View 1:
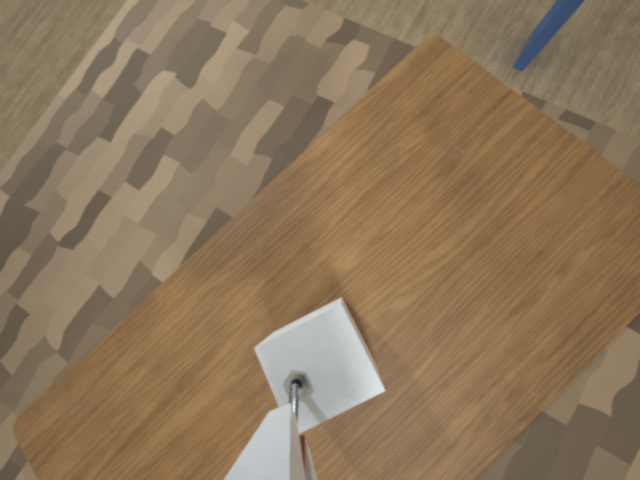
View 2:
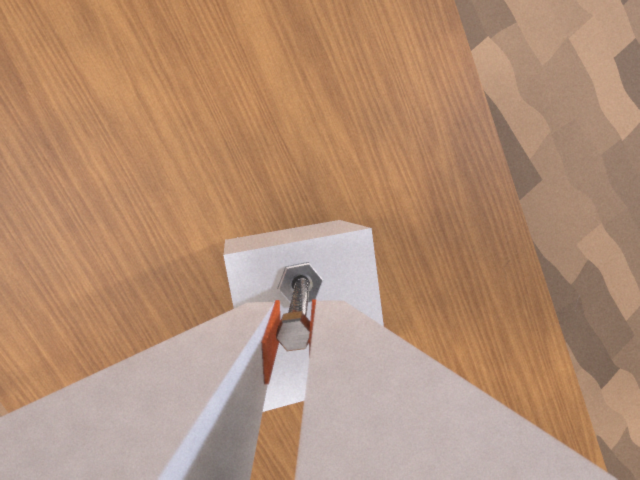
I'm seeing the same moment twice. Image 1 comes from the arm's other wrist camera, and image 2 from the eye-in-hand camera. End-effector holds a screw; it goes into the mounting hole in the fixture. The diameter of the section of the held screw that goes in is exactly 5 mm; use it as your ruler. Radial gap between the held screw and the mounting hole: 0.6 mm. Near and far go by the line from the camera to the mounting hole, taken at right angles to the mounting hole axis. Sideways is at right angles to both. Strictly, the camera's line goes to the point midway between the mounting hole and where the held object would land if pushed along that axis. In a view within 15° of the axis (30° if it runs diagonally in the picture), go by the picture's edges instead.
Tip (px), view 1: [294, 387]
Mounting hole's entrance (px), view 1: [296, 385]
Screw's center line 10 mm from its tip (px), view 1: [293, 401]
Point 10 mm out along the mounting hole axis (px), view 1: [292, 394]
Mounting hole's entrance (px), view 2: [301, 284]
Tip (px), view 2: [302, 285]
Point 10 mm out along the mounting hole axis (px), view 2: [307, 292]
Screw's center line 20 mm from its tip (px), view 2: [298, 308]
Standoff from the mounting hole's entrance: 2.2 mm
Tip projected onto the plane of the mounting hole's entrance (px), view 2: [301, 283]
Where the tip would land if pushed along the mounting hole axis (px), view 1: [295, 385]

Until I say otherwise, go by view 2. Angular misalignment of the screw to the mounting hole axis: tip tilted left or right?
Right

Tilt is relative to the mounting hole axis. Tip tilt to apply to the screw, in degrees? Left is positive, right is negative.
+13.8°

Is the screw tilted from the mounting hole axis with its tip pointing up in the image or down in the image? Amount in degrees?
4.4° up
